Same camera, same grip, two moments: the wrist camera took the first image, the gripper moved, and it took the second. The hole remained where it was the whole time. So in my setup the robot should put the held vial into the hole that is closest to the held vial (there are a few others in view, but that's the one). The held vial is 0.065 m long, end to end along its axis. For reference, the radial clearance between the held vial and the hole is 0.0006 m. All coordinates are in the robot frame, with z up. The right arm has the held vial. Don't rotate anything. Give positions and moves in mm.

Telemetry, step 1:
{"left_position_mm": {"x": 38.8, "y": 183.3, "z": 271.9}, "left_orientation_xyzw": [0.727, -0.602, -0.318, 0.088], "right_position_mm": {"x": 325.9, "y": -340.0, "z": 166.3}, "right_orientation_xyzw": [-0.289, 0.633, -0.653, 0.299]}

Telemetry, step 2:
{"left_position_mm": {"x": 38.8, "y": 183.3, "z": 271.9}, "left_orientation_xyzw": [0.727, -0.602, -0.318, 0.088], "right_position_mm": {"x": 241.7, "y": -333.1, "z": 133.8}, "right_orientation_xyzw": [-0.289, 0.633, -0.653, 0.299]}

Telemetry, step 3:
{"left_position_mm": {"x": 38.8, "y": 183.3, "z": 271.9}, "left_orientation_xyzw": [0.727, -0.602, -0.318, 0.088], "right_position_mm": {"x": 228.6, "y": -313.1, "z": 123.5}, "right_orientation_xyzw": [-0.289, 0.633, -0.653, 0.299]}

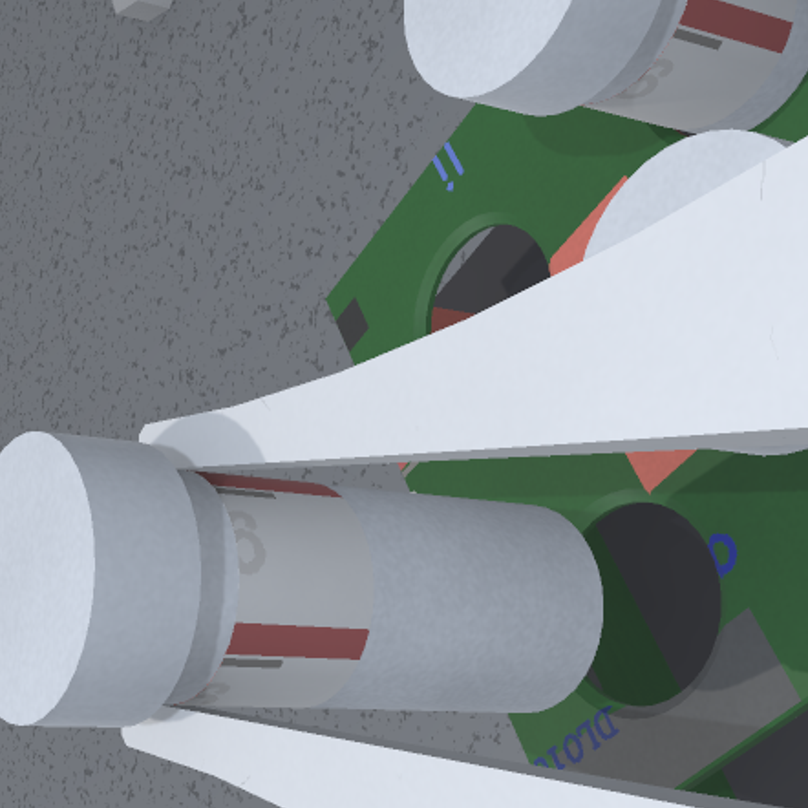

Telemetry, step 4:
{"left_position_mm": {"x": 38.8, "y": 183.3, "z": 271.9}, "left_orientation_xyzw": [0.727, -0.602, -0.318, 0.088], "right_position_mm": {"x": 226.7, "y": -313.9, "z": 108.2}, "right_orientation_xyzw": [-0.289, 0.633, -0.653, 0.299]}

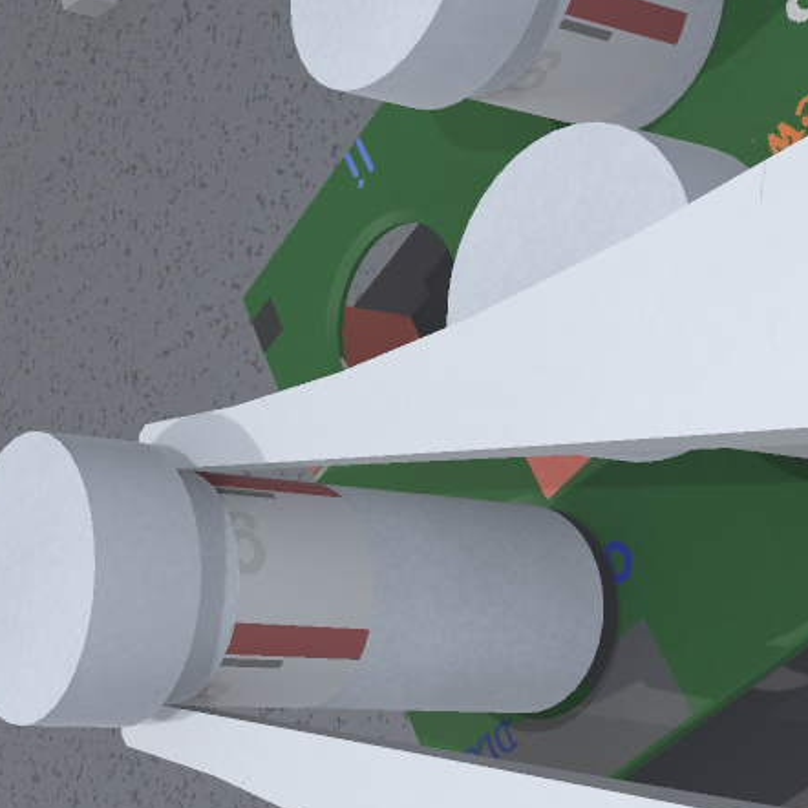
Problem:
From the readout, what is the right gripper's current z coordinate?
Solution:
108.2
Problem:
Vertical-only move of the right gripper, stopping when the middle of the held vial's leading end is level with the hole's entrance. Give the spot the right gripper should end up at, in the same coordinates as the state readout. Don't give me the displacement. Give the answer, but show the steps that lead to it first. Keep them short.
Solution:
Now at {"x": 226.7, "y": -313.9, "z": 108.2}
Move by {"x": 0.0, "y": 0.0, "z": -4.2}
x: 226.7 + 0.0 = 226.7
y: -313.9 + 0.0 = -313.9
z: 108.2 - 4.2 = 104.0
=> {"x": 226.7, "y": -313.9, "z": 104.0}
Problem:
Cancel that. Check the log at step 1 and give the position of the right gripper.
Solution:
{"x": 325.9, "y": -340.0, "z": 166.3}
